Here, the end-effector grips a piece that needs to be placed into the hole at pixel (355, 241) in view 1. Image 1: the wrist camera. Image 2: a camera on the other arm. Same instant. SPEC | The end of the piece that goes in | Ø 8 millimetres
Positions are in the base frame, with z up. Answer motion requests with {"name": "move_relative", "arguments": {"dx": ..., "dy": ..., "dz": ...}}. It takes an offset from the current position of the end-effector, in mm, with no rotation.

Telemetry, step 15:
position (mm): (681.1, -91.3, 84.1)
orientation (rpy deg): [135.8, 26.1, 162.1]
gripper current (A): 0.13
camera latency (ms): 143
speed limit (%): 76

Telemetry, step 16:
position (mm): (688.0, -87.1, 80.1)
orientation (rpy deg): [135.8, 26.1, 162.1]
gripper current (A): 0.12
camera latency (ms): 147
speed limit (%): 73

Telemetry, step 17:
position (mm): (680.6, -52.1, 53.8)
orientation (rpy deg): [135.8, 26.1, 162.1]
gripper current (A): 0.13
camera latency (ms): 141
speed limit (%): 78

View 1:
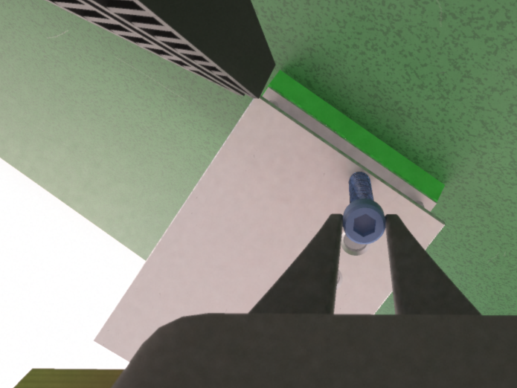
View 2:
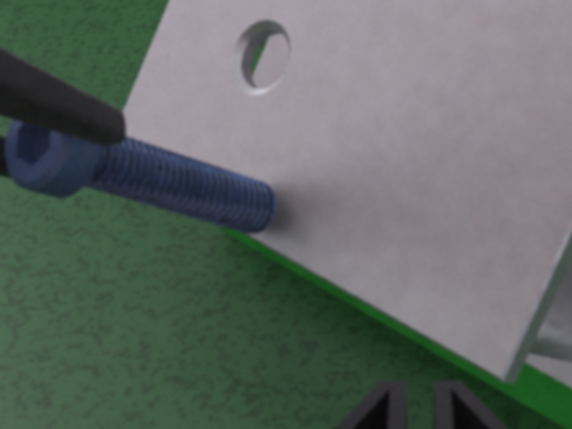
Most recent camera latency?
141 ms
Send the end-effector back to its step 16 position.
{"name": "move_relative", "arguments": {"dx": 7.4, "dy": -35.0, "dz": 26.3}}
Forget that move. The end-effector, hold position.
{"name": "move_relative", "arguments": {"dx": 0.0, "dy": 0.0, "dz": 0.0}}
